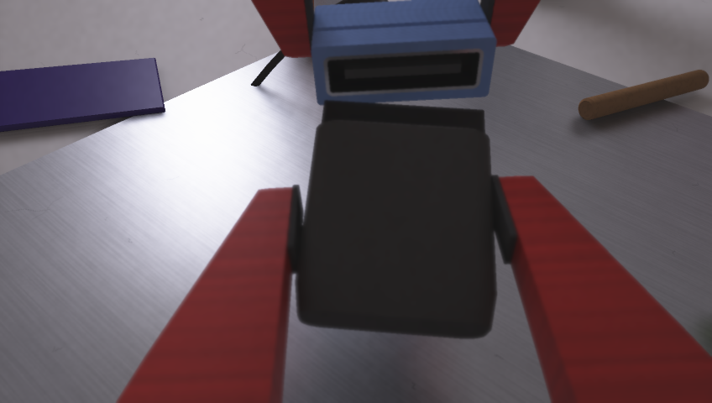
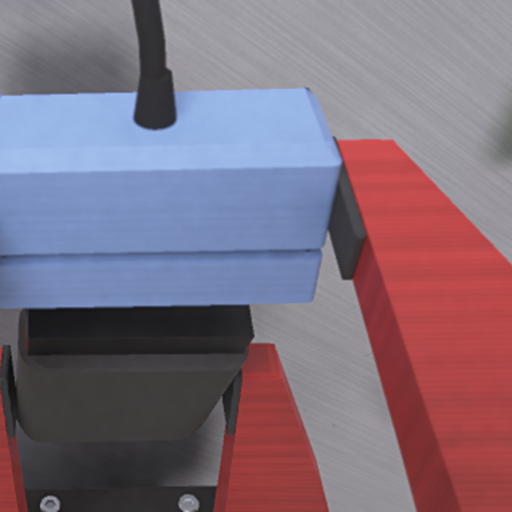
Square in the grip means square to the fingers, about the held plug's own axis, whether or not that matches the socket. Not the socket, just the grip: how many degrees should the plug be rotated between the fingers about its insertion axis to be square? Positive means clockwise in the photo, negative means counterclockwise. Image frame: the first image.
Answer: -2°
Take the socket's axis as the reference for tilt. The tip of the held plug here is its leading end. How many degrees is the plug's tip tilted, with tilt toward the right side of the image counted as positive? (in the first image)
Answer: 9°
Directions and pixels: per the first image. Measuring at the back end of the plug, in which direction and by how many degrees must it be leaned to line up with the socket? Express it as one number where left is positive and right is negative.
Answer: -9°
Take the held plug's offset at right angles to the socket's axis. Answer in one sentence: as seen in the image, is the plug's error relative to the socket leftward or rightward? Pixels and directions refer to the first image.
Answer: Its error is leftward.
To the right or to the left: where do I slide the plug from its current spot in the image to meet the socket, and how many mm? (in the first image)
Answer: To the right, 2 mm
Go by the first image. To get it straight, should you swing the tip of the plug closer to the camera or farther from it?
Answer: farther
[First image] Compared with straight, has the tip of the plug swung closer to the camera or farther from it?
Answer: closer
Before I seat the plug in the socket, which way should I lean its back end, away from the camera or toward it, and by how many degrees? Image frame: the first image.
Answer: Toward the camera, by 18 degrees.
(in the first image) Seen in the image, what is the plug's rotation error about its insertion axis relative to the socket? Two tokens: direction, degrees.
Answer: clockwise 3
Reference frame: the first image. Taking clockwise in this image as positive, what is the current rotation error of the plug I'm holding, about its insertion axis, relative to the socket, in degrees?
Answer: +3°
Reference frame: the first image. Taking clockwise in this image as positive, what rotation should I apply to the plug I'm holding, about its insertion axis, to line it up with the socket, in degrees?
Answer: -3°
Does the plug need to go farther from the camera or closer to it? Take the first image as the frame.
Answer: Closer to the camera, by 3 mm.
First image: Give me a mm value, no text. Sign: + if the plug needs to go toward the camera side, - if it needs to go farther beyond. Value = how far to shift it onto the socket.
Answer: 3
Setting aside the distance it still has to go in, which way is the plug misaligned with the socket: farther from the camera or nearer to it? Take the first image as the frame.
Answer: Farther
